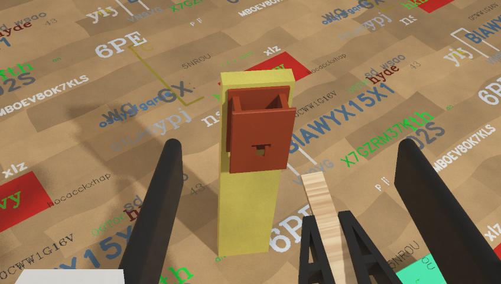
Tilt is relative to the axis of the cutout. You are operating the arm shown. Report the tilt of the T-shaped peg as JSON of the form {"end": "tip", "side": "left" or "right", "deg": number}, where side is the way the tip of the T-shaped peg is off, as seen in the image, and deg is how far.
{"end": "tip", "side": "left", "deg": 3}
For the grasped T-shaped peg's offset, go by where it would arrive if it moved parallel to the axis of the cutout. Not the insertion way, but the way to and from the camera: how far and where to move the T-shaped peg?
13.8 mm farther from the camera
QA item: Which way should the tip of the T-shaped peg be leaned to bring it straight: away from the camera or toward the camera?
The tip should be leaned 8° away from the camera.
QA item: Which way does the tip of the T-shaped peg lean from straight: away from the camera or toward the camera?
The tip leans 8° toward the camera.
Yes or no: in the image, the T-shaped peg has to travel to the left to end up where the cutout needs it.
Yes
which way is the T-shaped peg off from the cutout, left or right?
right
